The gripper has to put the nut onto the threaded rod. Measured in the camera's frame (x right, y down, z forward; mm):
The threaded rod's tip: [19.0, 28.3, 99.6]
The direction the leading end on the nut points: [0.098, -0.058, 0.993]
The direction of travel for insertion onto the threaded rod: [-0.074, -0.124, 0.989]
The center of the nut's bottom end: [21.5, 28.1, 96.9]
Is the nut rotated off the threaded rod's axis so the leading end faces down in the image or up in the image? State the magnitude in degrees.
down, 4 deg

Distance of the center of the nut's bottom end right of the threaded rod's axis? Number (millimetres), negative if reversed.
2.3

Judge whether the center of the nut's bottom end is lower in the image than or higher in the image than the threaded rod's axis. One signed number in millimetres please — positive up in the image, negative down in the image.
0.5

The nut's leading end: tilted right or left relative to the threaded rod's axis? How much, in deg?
right, 10 deg
